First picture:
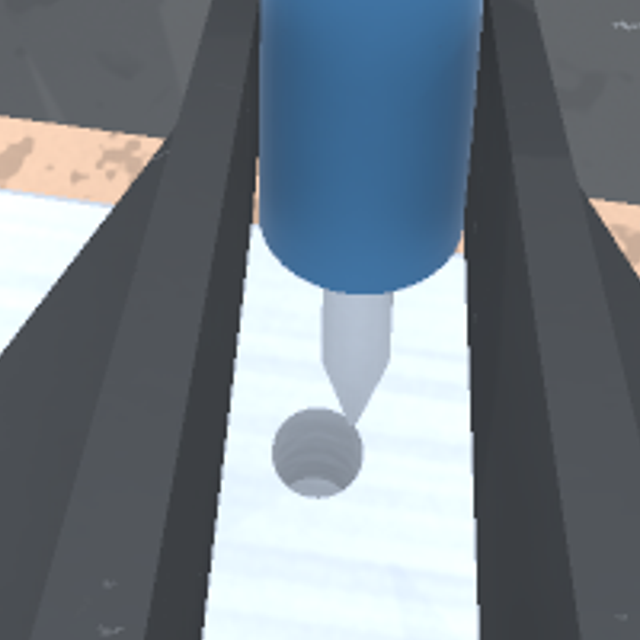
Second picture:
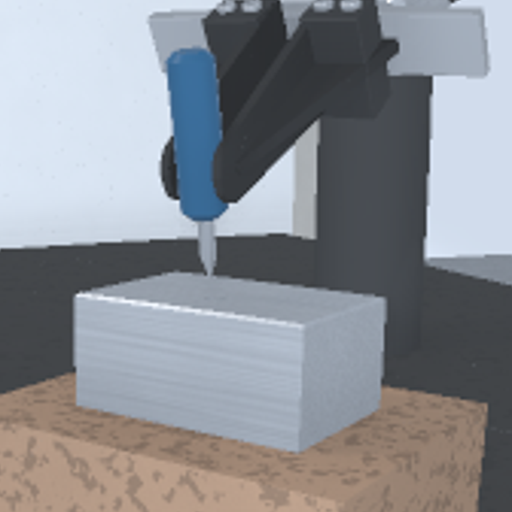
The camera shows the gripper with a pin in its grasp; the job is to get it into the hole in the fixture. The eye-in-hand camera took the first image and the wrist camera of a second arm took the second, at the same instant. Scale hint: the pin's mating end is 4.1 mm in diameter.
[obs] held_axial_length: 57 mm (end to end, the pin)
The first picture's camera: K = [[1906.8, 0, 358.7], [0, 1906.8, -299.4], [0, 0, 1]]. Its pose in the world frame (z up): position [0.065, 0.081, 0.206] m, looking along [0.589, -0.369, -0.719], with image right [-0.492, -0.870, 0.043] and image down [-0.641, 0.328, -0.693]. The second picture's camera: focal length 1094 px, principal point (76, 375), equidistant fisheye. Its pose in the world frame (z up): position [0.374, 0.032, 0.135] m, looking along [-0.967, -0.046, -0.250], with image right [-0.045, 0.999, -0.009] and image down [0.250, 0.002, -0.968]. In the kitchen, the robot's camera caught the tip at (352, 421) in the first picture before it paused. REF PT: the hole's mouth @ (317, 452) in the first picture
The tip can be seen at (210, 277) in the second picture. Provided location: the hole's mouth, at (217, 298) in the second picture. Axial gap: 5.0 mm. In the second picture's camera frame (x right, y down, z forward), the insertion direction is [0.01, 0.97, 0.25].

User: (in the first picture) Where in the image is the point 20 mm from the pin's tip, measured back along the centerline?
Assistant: (362, 190)
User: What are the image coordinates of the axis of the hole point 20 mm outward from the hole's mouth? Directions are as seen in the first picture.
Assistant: (327, 304)
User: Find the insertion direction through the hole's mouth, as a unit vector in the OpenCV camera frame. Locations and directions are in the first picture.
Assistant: [-0.04, 0.69, 0.72]
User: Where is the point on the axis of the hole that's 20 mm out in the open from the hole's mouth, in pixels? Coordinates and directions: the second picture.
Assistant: (218, 218)
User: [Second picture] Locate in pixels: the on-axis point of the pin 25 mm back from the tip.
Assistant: (202, 182)
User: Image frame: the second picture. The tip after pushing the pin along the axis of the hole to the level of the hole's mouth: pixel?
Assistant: (210, 297)
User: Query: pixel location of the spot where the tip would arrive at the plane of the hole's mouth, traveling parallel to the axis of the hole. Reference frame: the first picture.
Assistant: (349, 455)
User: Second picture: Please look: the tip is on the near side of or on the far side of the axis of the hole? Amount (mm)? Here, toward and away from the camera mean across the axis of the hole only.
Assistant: 1.0 mm to the far side
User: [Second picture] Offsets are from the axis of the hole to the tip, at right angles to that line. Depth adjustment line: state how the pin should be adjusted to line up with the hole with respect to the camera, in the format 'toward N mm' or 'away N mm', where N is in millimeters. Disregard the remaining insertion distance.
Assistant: toward 1.0 mm
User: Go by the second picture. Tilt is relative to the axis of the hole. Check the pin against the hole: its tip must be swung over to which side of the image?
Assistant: Left
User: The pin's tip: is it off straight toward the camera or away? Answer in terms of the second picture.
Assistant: Away, by 13°.
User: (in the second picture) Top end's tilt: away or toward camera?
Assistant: toward
